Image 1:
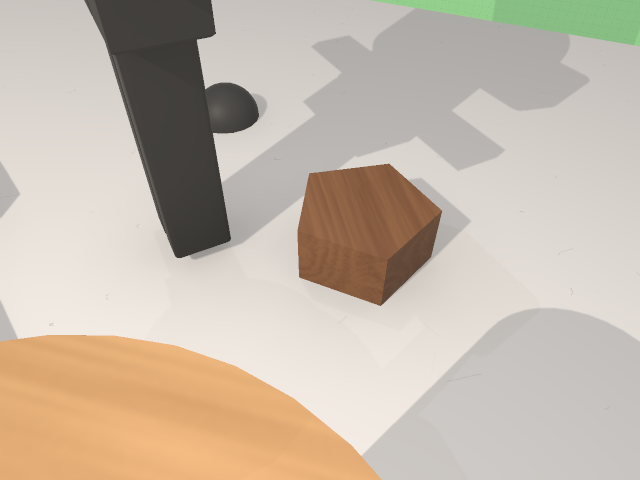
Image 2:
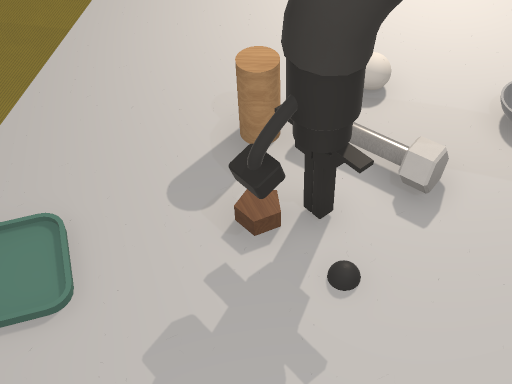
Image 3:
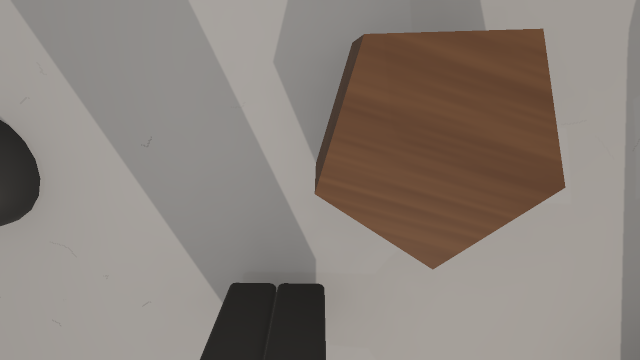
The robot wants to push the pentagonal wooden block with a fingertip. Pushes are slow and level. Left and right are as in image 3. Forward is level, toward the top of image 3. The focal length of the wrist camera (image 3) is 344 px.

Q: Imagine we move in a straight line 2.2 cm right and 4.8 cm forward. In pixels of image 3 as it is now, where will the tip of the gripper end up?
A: [359, 154]

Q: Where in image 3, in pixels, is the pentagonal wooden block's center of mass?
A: [425, 139]

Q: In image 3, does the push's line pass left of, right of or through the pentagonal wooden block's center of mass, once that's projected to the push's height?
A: Left of it

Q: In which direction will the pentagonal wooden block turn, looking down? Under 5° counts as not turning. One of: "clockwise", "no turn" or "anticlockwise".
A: clockwise

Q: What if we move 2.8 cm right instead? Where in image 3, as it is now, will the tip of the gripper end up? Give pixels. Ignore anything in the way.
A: [372, 310]
